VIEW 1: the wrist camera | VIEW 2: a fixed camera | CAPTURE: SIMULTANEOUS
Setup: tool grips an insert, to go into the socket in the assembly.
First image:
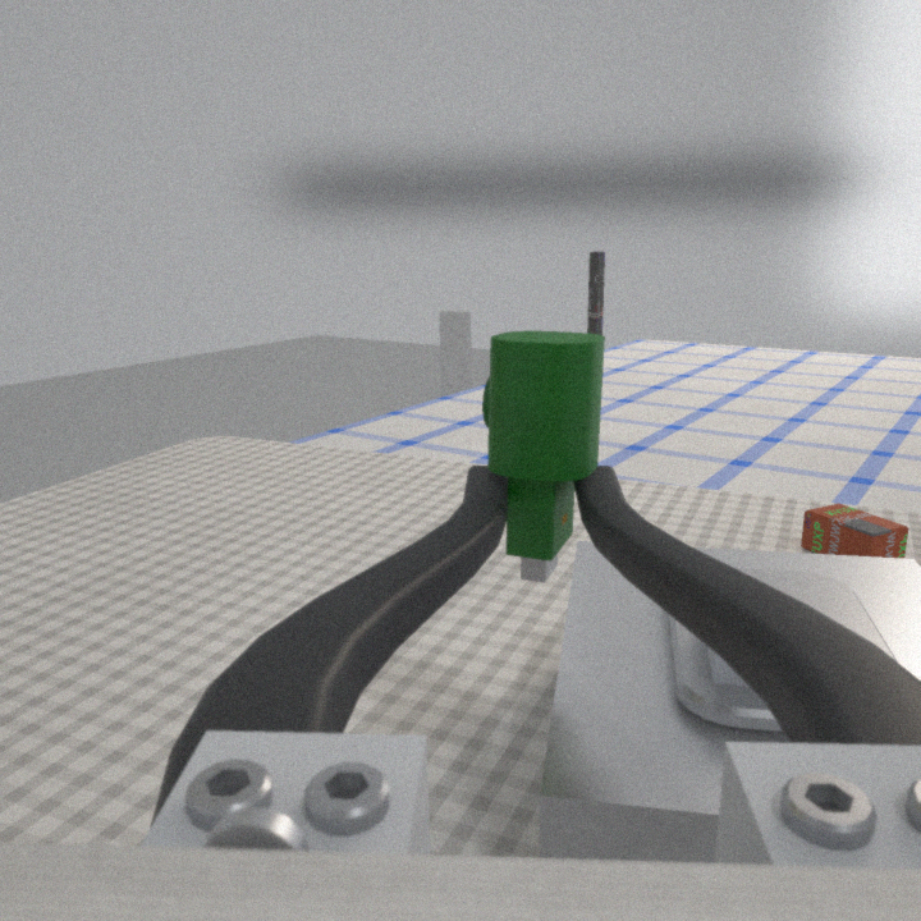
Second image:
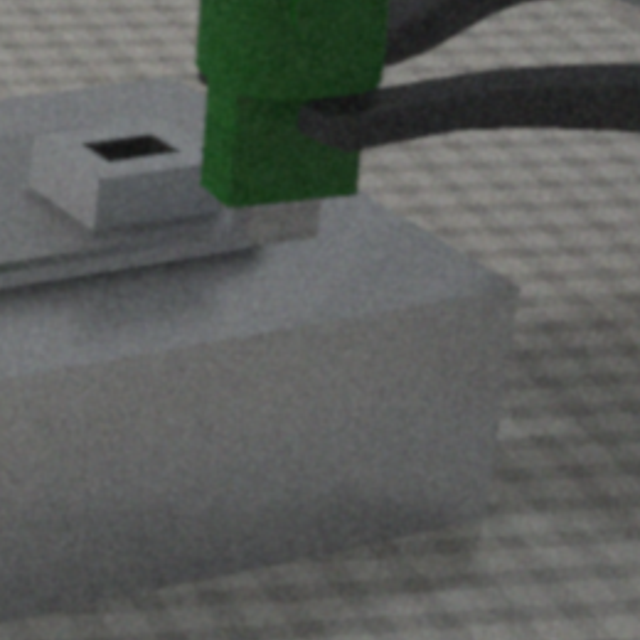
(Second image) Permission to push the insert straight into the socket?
No. Swing the insert's top 2.3° right, pivoting on its tip. Twist it 9.9° counterclockwise, as seen from its top. Shift the insert 17.0 mm left and 30.9 mm to the far side. Then guide it straight in.

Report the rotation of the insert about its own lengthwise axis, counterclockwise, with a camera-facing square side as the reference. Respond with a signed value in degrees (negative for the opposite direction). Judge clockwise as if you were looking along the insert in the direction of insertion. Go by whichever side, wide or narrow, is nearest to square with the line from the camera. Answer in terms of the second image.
27.4

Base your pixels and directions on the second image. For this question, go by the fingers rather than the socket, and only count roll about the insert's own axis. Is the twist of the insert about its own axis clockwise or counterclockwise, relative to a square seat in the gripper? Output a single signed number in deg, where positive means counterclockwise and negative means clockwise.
-17.0
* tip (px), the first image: (539, 573)
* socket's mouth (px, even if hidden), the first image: (757, 621)
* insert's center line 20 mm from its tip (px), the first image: (543, 458)
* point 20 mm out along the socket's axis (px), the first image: (767, 501)
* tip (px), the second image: (274, 235)
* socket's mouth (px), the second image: (130, 147)
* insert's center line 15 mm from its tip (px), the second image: (285, 104)
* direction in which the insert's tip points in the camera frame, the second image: [-0.02, 0.93, 0.35]
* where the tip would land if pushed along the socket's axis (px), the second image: (270, 268)
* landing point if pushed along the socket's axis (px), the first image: (539, 594)

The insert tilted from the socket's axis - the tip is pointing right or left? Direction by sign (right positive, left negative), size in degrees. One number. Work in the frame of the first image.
-1.1

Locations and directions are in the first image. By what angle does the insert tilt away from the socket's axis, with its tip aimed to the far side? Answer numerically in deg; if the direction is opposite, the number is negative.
-2.0

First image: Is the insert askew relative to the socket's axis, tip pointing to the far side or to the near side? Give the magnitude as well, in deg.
near side, 2.0°
